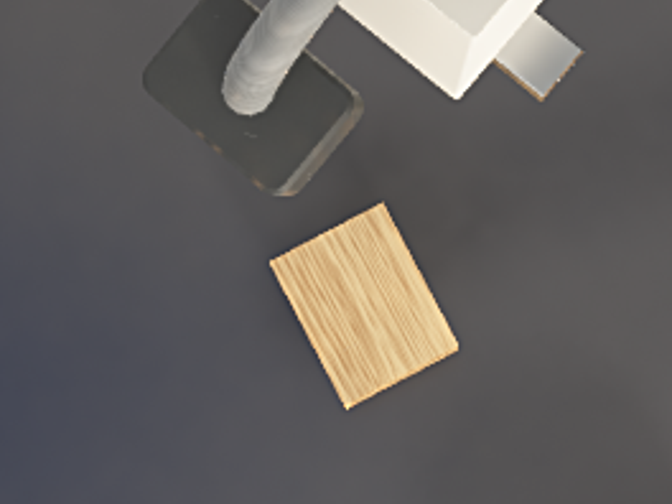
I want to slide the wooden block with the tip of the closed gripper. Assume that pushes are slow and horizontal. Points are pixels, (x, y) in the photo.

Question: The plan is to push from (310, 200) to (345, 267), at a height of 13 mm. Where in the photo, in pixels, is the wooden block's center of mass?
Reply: (364, 306)

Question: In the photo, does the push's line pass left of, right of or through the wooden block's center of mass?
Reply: Through it

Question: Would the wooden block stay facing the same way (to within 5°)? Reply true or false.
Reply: true
